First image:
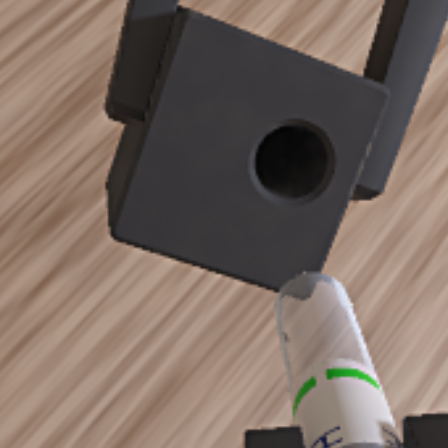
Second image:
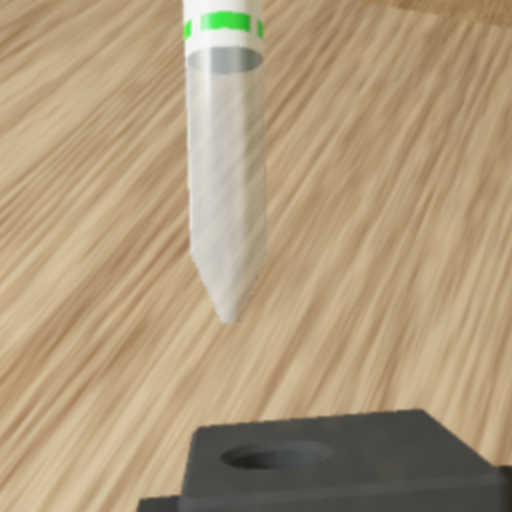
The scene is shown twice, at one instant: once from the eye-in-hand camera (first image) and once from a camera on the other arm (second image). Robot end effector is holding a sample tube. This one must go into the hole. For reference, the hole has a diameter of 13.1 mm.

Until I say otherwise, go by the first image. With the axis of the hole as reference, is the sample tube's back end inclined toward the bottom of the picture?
yes
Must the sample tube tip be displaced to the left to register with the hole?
no
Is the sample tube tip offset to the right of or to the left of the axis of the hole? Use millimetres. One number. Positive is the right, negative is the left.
-1.1
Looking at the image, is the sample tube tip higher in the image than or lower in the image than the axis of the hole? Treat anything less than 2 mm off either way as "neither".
lower
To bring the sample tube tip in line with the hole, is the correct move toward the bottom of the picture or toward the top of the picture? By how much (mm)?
16.2 mm up
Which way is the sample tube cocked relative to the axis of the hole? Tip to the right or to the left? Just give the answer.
right
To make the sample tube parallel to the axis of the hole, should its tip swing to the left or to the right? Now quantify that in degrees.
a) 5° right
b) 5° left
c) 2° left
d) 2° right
b
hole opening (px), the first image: (292, 163)
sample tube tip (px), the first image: (304, 281)
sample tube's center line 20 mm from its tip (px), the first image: (319, 334)
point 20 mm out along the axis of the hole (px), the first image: (317, 186)
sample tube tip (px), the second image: (231, 323)
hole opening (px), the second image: (277, 453)
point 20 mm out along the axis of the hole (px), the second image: (266, 305)
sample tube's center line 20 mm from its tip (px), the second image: (228, 189)
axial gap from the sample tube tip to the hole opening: 16.8 mm
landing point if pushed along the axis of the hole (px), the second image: (239, 431)
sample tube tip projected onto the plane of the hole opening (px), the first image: (285, 254)
